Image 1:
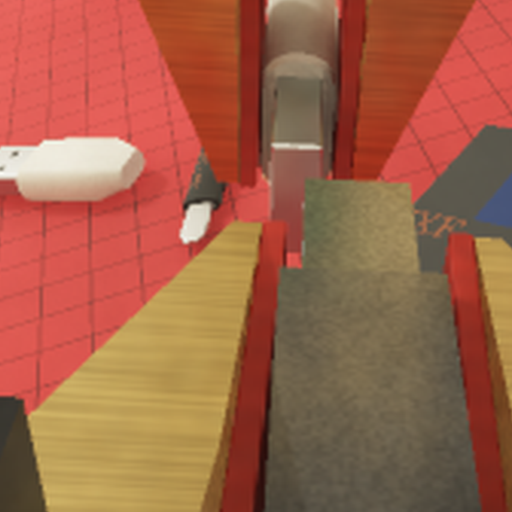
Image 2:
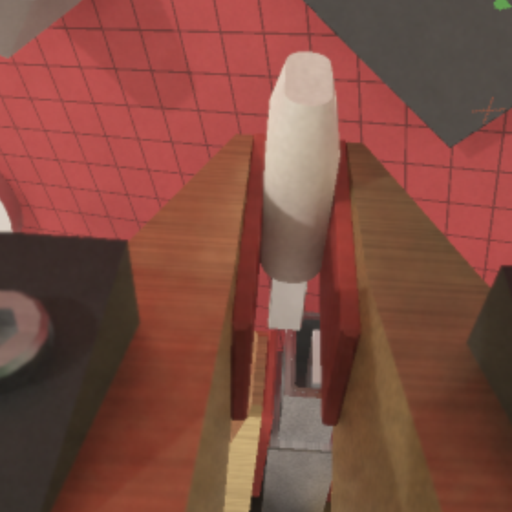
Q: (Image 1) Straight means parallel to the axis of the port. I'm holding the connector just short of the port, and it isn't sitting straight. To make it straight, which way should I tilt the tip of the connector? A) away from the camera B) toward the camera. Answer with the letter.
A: B
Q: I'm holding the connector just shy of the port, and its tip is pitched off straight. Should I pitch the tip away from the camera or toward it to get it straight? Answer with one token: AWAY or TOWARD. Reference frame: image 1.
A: TOWARD
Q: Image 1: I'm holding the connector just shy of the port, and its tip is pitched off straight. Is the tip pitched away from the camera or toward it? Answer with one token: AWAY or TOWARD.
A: AWAY
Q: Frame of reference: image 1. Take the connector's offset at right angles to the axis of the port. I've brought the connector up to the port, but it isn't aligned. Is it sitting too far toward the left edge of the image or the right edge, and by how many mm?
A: The left edge, 5 mm
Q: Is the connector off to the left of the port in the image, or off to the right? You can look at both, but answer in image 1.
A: It's off to the left.
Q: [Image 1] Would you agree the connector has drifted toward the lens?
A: No
